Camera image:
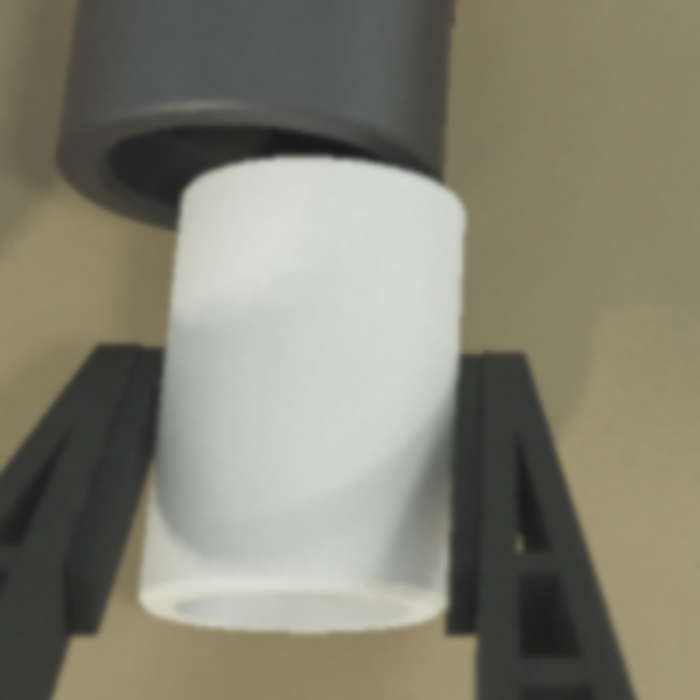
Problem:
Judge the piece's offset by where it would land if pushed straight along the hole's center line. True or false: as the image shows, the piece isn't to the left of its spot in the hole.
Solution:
True
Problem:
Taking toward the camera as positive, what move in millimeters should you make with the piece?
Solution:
1.9 mm
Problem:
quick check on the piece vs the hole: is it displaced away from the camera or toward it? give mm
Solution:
away from the camera, 1.9 mm
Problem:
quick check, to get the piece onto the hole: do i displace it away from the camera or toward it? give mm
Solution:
toward the camera, 1.9 mm
